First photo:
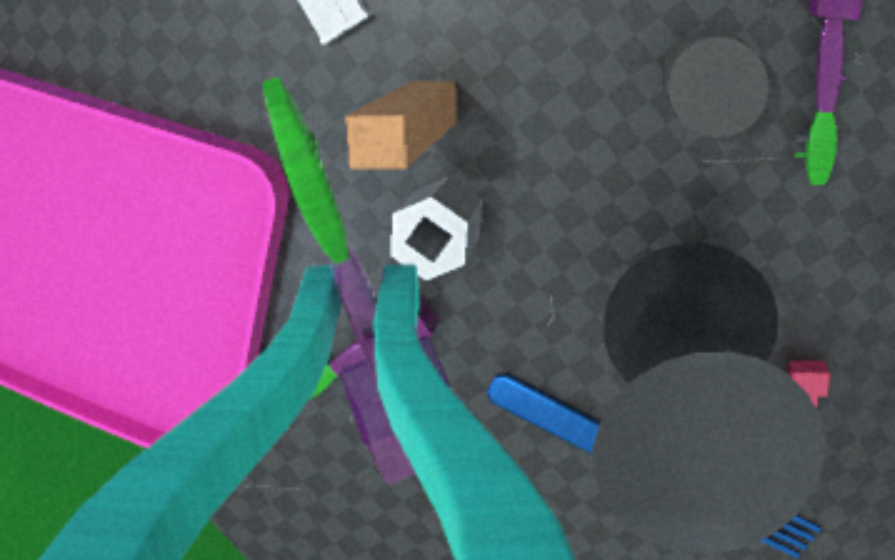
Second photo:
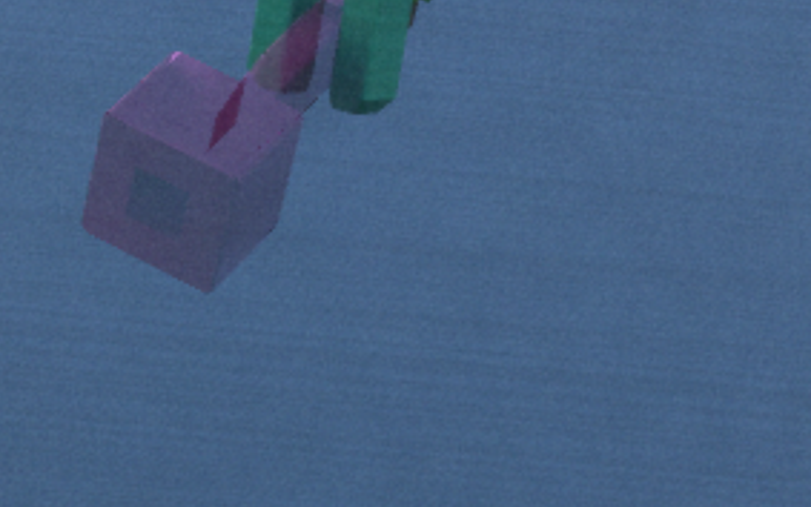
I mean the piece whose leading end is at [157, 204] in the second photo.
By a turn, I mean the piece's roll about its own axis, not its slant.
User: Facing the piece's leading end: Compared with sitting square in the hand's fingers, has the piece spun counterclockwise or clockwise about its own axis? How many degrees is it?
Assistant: 19° clockwise
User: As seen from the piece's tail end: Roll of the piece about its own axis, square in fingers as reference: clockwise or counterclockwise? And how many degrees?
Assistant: 19° counterclockwise
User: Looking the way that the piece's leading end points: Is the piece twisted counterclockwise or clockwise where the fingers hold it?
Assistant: Counterclockwise
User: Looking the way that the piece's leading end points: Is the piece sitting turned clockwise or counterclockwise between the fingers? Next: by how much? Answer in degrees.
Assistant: 19° counterclockwise
